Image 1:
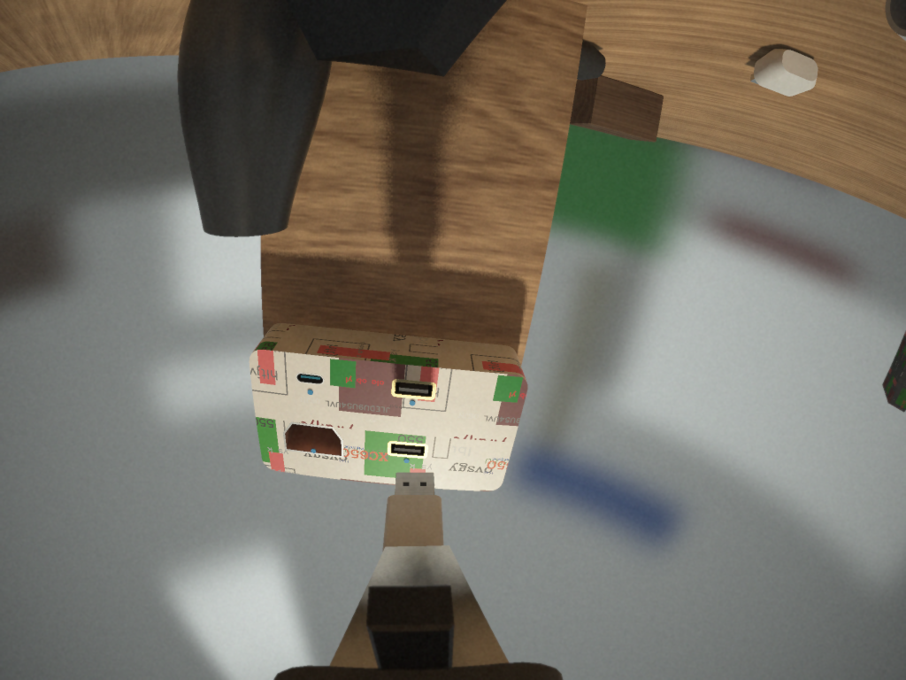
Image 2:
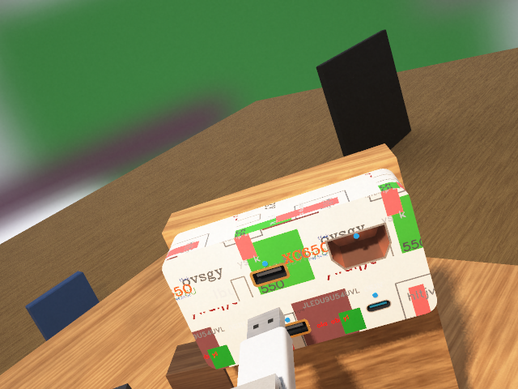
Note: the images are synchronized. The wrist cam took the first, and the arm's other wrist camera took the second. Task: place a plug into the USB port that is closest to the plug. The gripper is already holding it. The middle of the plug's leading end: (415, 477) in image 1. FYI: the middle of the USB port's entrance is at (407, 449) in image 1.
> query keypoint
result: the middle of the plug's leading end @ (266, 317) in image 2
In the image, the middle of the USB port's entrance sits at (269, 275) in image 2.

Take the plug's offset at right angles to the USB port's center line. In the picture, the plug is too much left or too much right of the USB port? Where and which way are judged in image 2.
Too much left
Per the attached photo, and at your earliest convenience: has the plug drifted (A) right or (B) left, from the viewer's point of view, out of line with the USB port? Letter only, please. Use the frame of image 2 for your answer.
B
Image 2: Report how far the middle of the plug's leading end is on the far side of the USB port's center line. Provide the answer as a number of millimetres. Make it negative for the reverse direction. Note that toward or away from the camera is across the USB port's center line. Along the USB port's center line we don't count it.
5.4
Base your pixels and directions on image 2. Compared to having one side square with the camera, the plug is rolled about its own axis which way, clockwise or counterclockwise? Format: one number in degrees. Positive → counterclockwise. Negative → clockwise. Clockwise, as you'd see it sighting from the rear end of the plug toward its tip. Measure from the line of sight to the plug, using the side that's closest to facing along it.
26
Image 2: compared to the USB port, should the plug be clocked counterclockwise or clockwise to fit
clockwise
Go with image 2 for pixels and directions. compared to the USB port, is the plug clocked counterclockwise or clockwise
counterclockwise
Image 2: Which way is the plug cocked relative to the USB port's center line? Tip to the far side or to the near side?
Near side
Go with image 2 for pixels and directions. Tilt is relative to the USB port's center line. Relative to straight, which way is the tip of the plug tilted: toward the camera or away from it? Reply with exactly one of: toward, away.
toward
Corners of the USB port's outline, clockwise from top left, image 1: (391, 443), (425, 446), (424, 456), (390, 453)
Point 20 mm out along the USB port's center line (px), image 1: (405, 489)
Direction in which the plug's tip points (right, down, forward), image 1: [-0.05, -0.39, 0.92]
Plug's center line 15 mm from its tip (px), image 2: (266, 348)
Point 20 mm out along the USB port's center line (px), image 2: (269, 306)
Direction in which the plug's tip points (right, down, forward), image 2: [0.01, -0.40, 0.91]
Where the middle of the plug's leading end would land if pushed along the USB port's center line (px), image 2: (266, 287)
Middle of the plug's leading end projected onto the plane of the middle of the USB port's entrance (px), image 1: (416, 440)
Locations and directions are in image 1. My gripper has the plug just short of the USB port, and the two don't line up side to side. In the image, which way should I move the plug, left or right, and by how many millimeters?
Left, 3.0 mm
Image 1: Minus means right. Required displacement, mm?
3.0 mm
